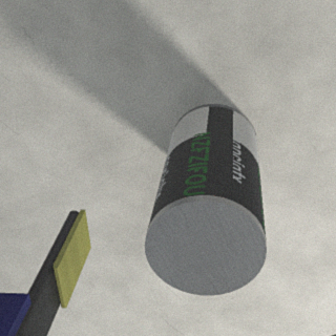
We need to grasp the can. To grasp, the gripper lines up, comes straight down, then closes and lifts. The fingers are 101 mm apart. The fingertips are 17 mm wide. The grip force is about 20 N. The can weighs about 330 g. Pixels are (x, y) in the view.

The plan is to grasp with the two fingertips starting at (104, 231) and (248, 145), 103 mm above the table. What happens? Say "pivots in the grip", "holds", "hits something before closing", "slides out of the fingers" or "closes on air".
slides out of the fingers
